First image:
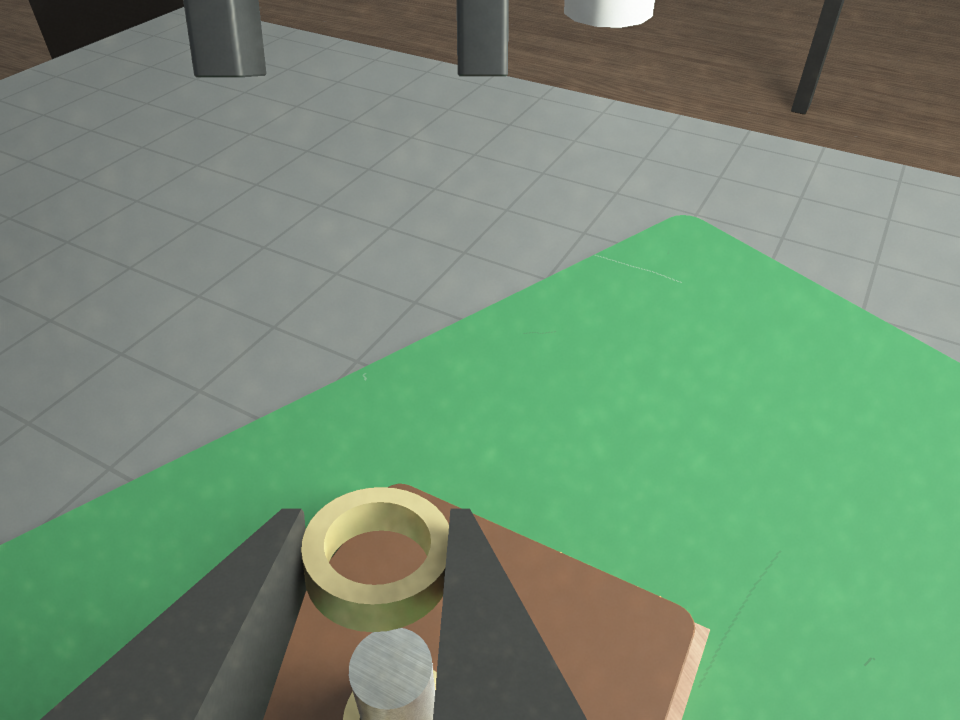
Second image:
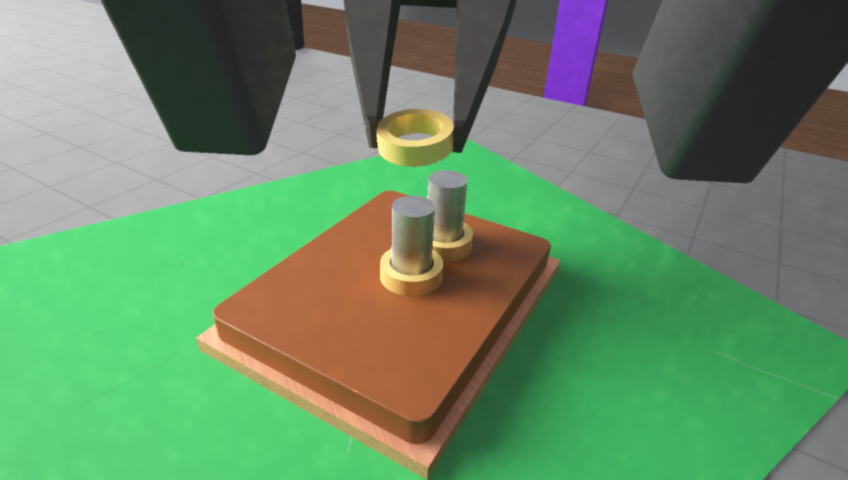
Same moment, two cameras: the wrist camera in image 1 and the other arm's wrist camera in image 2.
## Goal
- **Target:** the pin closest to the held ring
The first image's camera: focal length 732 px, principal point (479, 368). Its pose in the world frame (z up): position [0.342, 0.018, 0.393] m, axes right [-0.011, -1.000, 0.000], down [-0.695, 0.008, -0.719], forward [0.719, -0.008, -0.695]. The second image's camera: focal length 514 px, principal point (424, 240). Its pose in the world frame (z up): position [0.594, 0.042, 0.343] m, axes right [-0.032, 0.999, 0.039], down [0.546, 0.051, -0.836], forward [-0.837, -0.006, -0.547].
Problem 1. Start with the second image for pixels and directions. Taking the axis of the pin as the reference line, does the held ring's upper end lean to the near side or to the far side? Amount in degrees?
Near side, 7.8 degrees
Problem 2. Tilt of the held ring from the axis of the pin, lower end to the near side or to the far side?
Far side
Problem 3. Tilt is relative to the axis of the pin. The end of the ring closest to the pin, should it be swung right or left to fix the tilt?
It should be swung left.
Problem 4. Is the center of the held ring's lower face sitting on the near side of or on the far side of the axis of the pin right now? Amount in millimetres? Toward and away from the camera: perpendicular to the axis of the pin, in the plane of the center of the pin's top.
Near side, 6 mm
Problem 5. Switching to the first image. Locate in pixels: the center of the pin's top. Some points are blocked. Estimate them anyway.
(390, 666)
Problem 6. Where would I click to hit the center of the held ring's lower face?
(378, 569)
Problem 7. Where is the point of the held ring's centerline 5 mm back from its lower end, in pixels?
(378, 552)
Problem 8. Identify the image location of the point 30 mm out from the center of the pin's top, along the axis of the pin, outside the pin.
(376, 595)
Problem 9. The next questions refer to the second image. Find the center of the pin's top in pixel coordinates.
(413, 205)
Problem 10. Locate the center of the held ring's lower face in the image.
(415, 146)
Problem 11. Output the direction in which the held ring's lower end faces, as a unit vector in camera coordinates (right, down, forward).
[0.03, 0.75, 0.66]
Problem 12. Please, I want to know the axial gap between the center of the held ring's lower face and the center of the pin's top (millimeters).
29 mm
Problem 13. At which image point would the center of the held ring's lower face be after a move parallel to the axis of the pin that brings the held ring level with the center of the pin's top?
(413, 213)
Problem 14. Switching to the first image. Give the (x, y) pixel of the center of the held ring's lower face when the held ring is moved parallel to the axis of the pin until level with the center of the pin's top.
(391, 638)
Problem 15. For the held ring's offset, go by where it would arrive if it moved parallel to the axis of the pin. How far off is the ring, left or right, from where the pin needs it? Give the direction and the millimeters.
1 mm right
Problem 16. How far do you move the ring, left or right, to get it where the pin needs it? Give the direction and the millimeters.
1 mm left
